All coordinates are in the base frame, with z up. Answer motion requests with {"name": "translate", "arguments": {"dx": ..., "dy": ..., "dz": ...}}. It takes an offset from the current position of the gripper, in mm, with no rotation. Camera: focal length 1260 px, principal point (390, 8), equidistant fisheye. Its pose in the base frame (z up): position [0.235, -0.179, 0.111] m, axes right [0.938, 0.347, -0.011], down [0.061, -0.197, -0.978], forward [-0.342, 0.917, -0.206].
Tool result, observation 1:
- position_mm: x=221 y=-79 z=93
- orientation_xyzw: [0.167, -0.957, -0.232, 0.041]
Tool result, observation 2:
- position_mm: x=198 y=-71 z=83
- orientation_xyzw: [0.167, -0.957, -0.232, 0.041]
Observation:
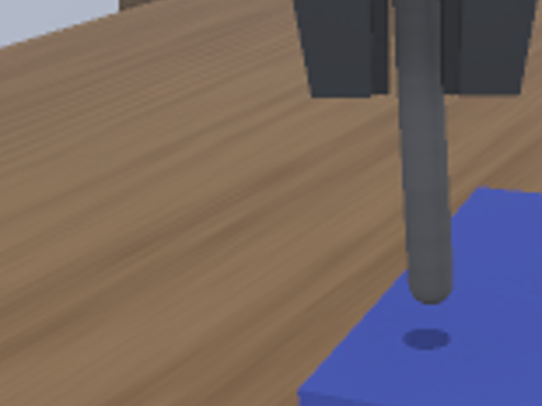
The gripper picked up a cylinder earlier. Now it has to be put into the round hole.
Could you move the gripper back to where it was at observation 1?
{"name": "translate", "arguments": {"dx": 23, "dy": -8, "dz": 10}}

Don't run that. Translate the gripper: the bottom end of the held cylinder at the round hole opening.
{"name": "translate", "arguments": {"dx": -1, "dy": 0, "dz": -4}}
